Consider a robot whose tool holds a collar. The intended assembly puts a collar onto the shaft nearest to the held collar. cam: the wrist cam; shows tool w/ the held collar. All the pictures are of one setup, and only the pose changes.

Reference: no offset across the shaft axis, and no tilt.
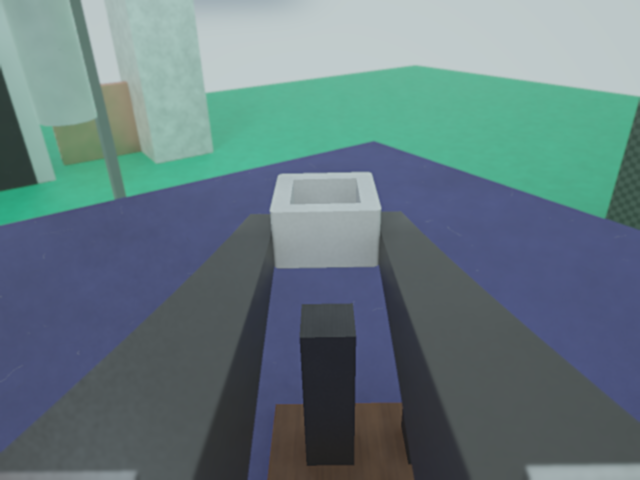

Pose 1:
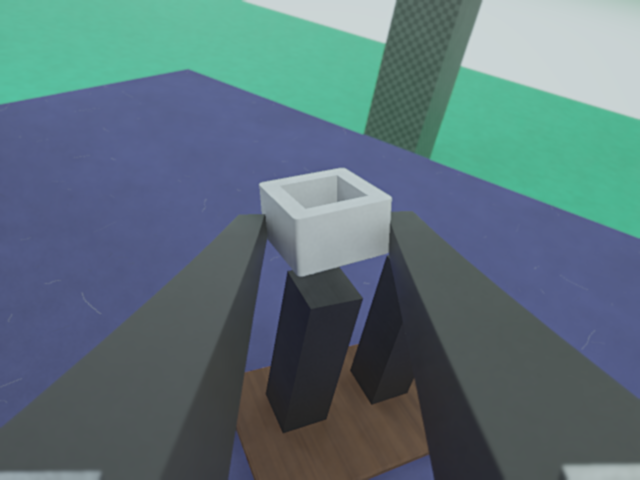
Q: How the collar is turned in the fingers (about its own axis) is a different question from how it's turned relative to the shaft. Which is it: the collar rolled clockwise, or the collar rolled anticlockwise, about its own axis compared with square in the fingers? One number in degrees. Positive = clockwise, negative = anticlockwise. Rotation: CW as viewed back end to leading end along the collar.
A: -25.6
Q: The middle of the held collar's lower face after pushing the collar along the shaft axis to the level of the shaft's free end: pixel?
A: [316, 274]

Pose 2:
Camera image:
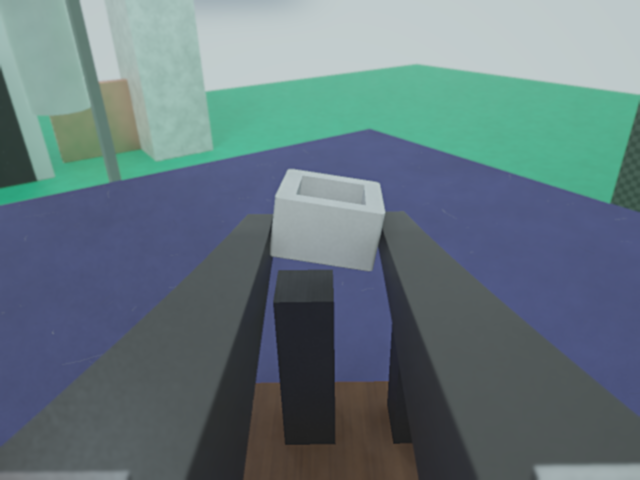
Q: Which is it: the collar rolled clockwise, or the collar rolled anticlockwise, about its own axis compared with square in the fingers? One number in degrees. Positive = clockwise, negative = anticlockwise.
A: 3.3
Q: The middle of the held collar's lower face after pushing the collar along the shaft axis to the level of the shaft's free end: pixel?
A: [324, 278]
